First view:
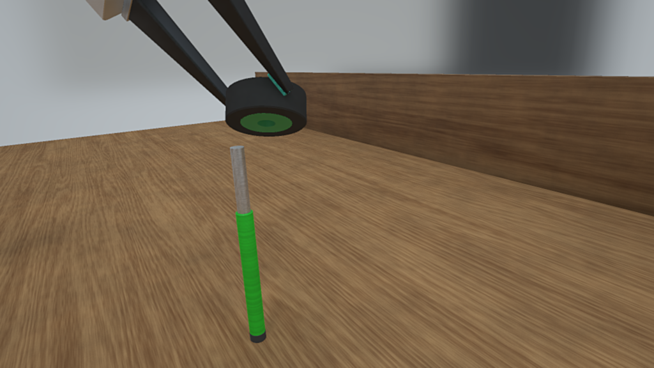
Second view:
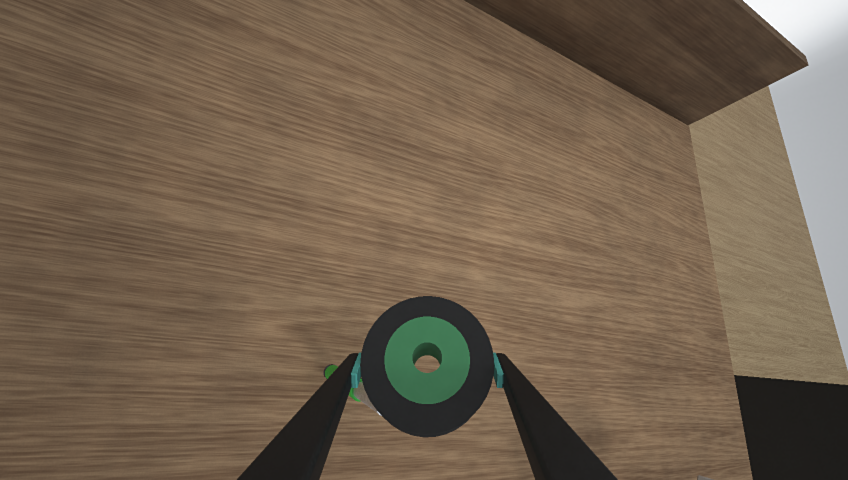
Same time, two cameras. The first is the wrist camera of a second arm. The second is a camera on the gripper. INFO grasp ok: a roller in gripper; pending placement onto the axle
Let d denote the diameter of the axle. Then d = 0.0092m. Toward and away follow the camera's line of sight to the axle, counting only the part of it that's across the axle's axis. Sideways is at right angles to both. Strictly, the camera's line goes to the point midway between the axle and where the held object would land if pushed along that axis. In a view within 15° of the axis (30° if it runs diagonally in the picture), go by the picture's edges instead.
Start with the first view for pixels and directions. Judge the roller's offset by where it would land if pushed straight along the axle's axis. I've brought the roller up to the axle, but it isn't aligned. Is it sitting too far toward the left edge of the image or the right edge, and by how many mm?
The right edge, 20.4 mm

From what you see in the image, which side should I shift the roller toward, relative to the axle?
The left

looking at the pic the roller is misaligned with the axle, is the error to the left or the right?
to the right

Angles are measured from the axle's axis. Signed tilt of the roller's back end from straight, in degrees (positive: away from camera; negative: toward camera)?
+30°

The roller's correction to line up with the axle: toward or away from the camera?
Away

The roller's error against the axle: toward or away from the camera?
Toward

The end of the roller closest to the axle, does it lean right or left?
It leans left.

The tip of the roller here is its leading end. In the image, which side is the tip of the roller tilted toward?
Left
